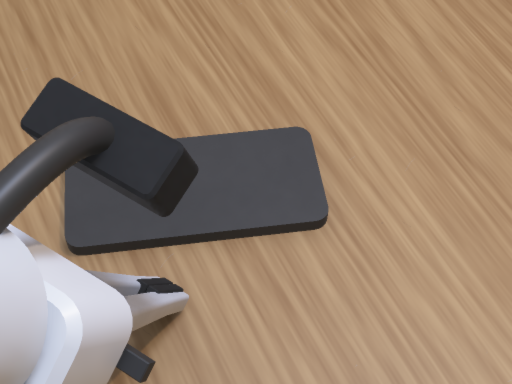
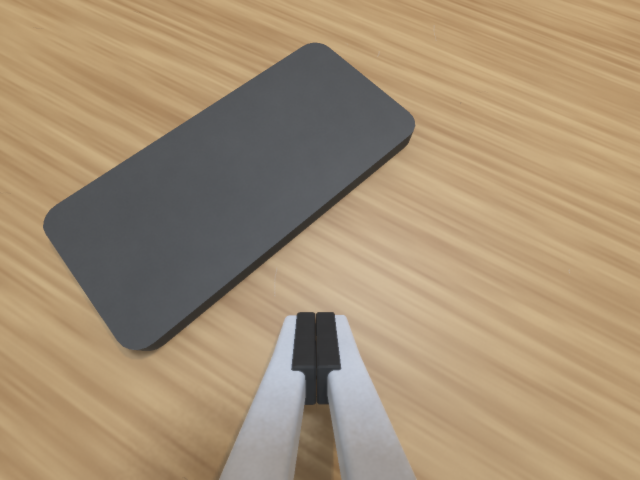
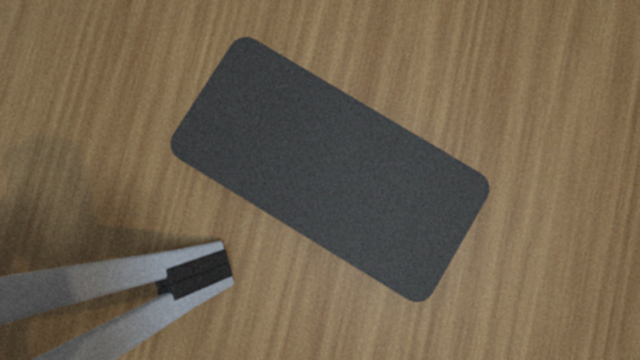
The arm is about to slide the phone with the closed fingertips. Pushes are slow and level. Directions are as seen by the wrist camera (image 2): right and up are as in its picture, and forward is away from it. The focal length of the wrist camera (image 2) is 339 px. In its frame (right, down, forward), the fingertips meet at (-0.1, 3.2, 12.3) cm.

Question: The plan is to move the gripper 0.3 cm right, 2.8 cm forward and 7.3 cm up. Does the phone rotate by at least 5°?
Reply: Yes.

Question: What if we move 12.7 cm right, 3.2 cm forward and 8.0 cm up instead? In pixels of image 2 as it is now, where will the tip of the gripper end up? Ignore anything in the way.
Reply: (593, 134)

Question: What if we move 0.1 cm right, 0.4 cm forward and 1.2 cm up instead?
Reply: (317, 291)

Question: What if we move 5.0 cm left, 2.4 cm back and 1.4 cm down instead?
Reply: (144, 398)
